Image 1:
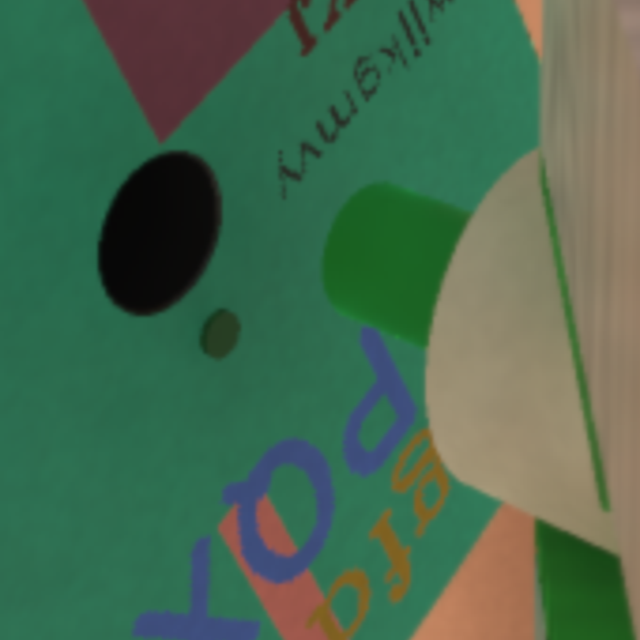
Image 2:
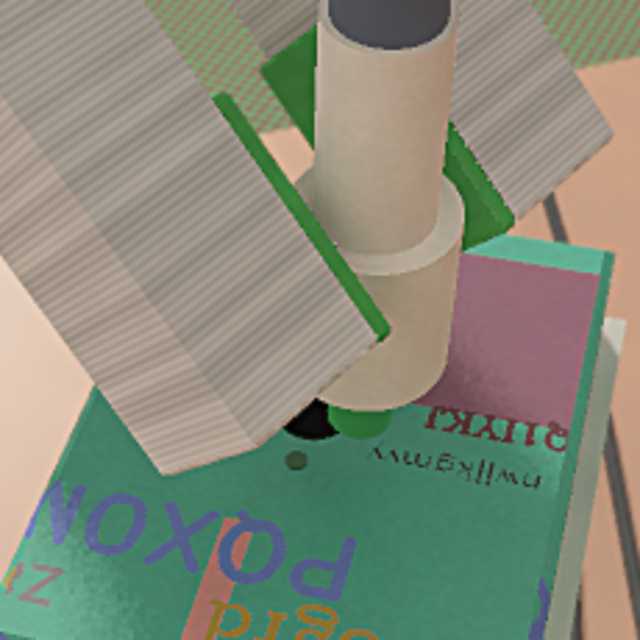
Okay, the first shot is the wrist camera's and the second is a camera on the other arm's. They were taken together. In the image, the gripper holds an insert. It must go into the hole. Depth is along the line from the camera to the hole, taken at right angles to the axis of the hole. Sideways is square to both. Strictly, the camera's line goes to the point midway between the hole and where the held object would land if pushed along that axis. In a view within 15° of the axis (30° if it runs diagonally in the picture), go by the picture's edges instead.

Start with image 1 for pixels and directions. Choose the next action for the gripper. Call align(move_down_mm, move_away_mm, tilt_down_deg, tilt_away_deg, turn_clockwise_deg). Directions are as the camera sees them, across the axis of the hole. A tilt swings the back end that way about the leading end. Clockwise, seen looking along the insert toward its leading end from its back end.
align(2.5, -6.2, 0, -4, 0)
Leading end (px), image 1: (363, 247)
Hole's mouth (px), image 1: (161, 232)
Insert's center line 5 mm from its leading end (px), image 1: (457, 283)
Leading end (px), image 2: (360, 414)
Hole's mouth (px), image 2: (313, 412)
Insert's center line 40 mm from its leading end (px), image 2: (387, 39)
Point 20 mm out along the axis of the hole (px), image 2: (314, 245)
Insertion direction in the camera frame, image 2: [0.01, 0.68, 0.74]
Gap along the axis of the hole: 5.4 mm
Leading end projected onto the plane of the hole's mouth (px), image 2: (358, 456)
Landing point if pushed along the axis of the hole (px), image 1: (275, 212)
